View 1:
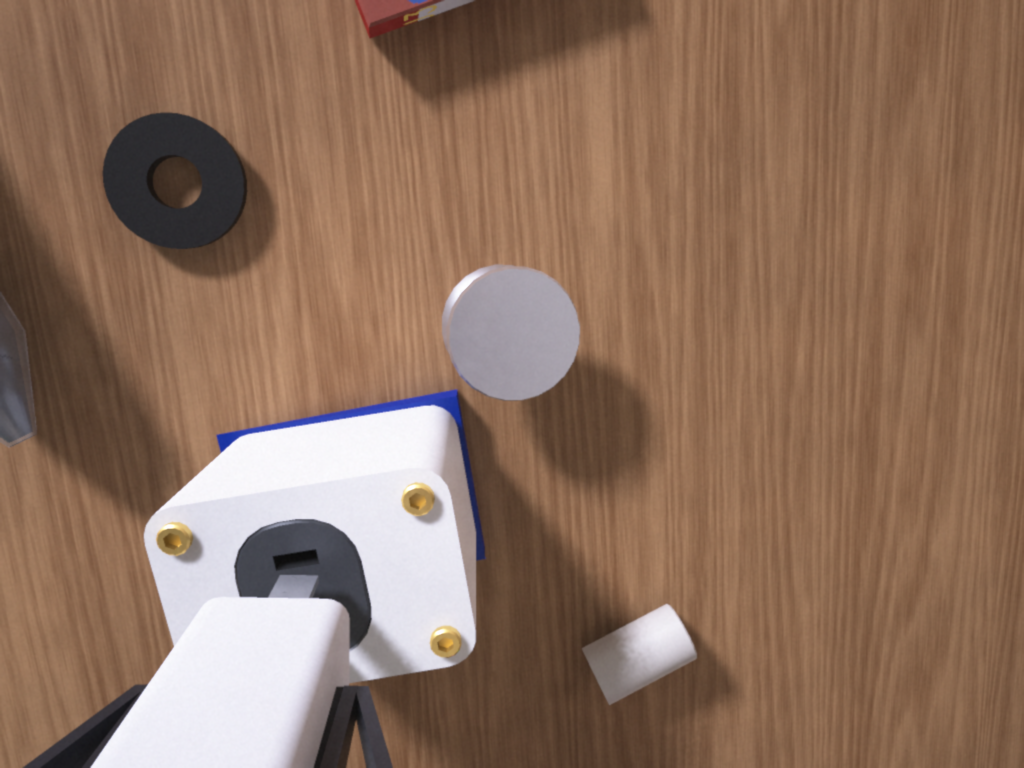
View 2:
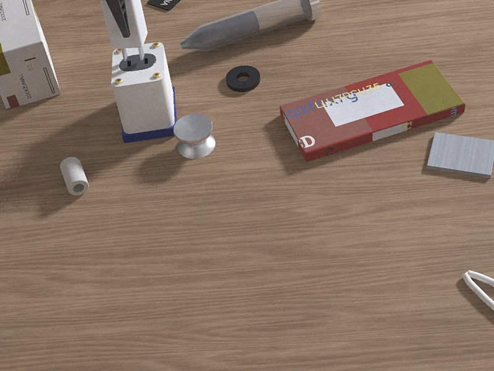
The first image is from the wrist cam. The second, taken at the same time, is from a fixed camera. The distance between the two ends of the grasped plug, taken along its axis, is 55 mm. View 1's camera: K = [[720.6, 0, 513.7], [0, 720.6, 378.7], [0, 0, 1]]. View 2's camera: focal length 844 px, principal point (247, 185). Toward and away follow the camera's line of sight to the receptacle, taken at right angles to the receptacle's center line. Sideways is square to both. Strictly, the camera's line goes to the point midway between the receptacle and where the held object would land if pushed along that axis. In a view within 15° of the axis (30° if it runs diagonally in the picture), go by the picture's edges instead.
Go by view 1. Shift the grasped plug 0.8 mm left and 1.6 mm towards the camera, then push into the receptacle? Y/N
No. Roll the grasped plug 12° counterclockwise, as seen from its rear end. Then make that move, and guide it straight in.
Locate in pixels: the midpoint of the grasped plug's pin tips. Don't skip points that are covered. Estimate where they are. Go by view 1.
(300, 612)
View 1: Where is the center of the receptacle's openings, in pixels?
(303, 592)
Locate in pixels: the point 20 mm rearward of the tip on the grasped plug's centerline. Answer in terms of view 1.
(268, 685)
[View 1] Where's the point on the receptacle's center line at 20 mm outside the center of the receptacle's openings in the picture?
(272, 660)
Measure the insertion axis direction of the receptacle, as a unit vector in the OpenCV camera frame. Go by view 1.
[-0.05, -0.21, 0.98]
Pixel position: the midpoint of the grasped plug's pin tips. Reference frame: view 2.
(134, 58)
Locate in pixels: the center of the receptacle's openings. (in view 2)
(137, 62)
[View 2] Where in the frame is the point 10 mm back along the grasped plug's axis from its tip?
(131, 46)
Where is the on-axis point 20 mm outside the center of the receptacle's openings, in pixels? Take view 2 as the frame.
(132, 38)
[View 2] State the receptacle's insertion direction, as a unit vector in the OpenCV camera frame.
[0.11, 0.75, 0.65]
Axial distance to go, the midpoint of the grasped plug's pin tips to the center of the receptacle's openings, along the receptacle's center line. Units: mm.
3.4 mm
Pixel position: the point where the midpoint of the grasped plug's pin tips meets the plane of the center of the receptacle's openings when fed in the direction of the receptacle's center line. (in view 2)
(135, 62)
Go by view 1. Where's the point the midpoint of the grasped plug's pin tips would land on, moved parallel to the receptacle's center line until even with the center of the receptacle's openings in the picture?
(304, 602)
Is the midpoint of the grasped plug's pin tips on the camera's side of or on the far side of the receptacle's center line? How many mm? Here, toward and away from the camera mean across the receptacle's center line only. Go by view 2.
0.4 mm to the far side
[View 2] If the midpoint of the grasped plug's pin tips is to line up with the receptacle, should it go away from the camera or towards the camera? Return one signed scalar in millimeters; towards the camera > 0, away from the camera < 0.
0.4
